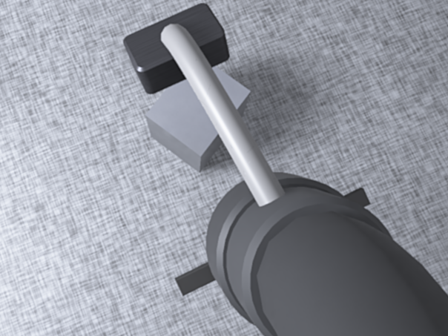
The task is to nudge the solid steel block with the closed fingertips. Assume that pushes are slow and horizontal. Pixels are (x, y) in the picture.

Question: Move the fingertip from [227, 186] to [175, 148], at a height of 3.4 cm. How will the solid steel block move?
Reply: It slides, and turns clockwise by about 30° (seen from above).
